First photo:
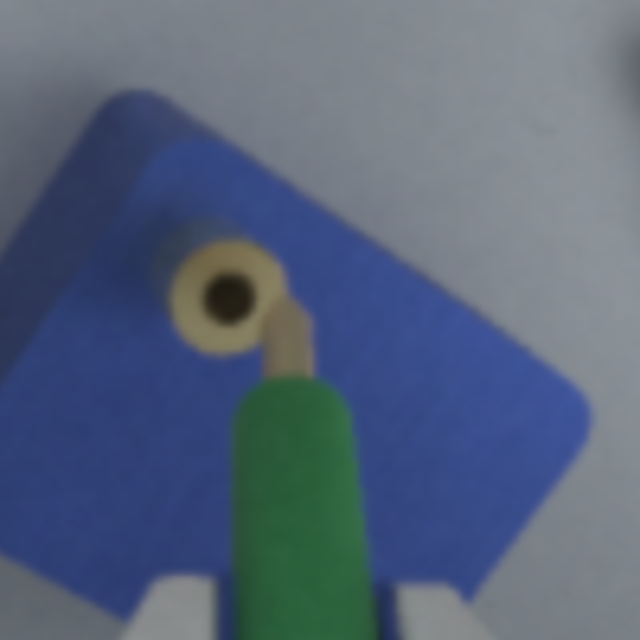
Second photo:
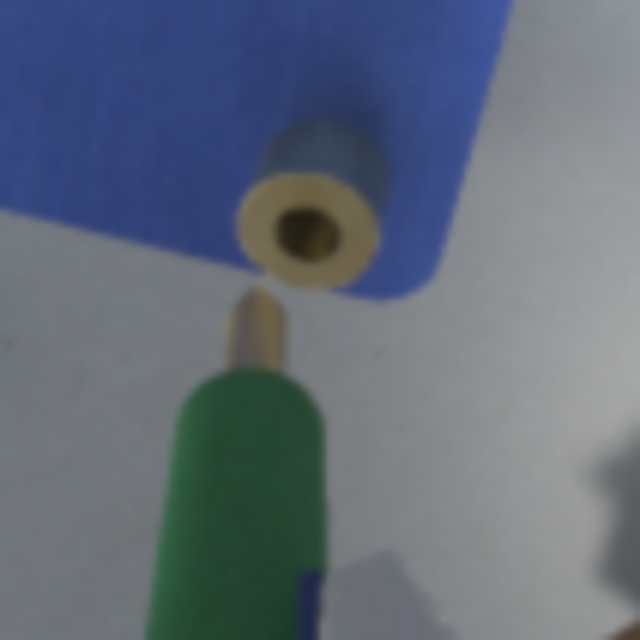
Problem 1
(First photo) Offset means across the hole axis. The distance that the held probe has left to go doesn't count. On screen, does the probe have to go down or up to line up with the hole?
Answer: Down
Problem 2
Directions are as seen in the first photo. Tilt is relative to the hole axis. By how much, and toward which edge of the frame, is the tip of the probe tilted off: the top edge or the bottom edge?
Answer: 8.3° toward the top edge
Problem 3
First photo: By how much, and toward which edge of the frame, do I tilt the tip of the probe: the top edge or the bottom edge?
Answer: 8.3° toward the bottom edge
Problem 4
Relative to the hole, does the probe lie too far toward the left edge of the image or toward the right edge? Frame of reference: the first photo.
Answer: It lies too far toward the right edge.
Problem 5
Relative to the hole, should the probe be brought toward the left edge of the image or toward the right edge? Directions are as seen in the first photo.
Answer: It should be brought toward the left edge.
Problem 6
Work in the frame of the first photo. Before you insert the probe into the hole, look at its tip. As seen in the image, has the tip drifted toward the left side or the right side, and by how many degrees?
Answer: The right side, 14.6 degrees
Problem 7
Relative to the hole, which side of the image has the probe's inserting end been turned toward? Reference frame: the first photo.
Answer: Right
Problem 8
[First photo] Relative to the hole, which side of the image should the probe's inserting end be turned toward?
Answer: Left
